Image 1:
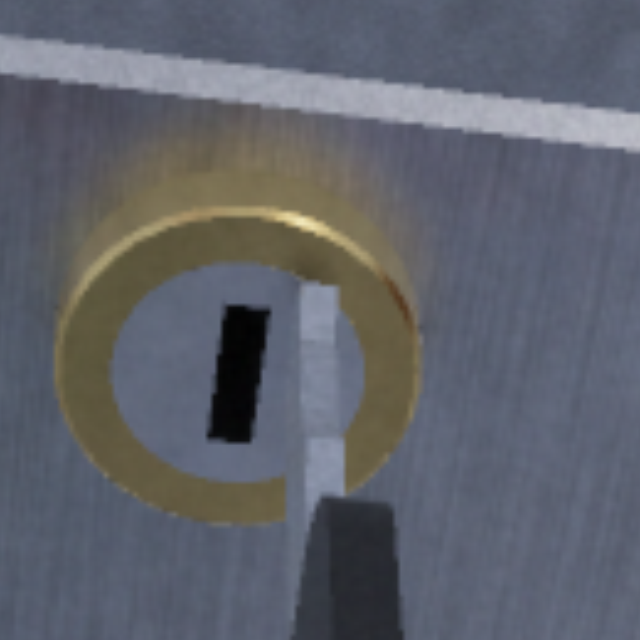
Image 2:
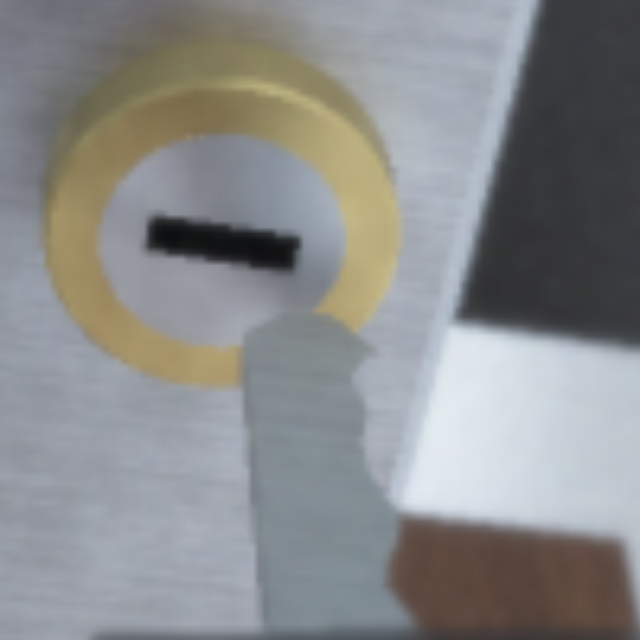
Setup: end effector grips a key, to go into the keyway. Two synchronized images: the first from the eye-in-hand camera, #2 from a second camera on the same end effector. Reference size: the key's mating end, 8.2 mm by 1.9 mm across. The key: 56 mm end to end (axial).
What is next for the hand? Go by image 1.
Move the key 4.0 mm to the left and 5.1 mm away from the viewer. Then slide it straight in.
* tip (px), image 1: (310, 314)
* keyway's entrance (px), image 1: (238, 374)
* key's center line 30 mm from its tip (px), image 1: (320, 629)
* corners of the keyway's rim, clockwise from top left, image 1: (224, 303), (270, 308), (251, 444), (206, 439)
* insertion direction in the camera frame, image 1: [-0.05, -0.60, 0.80]
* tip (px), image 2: (308, 325)
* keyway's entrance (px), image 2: (222, 243)
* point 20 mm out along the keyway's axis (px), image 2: (238, 444)
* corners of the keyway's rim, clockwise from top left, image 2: (150, 213), (302, 235), (293, 272), (143, 251)
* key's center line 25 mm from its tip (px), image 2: (339, 590)
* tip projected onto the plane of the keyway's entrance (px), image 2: (306, 305)
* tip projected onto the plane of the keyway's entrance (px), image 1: (309, 294)
